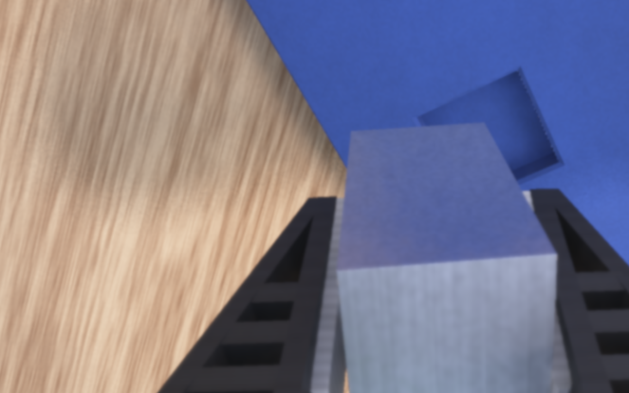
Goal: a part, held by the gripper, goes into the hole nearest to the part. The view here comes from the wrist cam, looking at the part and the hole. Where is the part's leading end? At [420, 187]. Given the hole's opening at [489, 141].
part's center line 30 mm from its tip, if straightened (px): [420, 314]
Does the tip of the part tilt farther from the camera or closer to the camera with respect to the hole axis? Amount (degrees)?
farther, 1.9°
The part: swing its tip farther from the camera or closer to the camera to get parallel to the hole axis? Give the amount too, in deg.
closer, 1.9°
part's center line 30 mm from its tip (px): [441, 303]
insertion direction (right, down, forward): [0.00, -0.38, 0.93]
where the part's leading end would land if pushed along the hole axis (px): [420, 120]
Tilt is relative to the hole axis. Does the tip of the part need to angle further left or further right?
Further right
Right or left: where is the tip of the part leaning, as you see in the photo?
left
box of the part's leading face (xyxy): [351, 122, 485, 249]
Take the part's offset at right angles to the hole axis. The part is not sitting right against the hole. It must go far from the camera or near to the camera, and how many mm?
Far from the camera, by 6.6 mm.
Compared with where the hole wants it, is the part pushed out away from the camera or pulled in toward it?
Pulled in
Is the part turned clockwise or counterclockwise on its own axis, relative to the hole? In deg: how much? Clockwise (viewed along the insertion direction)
clockwise, 24.0°
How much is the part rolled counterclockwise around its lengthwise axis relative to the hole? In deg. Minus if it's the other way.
-24.0
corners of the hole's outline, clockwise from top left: [416, 118], [518, 71], [560, 163], [463, 205]
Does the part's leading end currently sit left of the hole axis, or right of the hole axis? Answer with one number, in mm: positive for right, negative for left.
-12.9
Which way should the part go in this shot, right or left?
It should go right.
